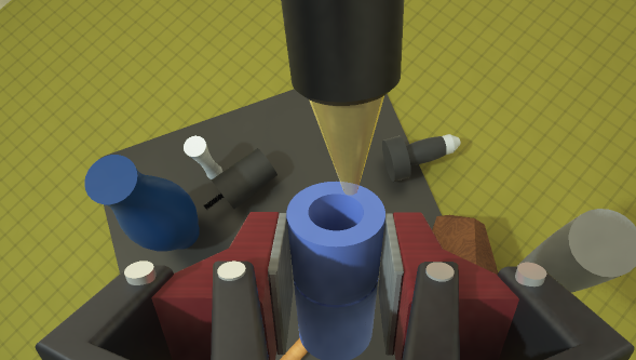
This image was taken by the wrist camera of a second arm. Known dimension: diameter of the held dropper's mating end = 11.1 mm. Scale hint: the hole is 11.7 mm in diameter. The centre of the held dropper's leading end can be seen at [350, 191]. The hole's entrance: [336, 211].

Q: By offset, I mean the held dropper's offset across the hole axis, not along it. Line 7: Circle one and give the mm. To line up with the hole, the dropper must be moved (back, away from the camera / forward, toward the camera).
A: Back, away from the camera, 12.8 mm
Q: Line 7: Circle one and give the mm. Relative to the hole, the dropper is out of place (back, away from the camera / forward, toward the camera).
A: Forward, toward the camera, 12.8 mm
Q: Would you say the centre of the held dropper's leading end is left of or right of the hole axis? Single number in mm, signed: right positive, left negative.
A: 2.6
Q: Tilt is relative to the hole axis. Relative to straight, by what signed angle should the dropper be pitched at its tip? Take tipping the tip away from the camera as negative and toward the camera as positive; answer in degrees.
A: -2°
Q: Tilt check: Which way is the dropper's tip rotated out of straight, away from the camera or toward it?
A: The tip is rotated 2° toward the camera.
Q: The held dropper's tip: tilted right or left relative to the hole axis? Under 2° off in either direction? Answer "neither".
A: right
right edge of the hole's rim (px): [363, 212]
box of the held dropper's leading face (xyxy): [343, 187, 357, 195]
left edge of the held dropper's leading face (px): [343, 191]
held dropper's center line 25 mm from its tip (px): [343, 25]
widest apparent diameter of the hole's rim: 55 px
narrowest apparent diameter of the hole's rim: 36 px
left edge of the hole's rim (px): [308, 211]
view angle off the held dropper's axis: 54°
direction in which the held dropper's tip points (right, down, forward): [0.06, 0.71, 0.70]
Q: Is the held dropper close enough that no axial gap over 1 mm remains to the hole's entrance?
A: no
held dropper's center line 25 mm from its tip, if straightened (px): [356, 27]
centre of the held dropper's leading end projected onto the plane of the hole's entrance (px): [348, 256]
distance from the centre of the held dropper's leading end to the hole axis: 13.1 mm
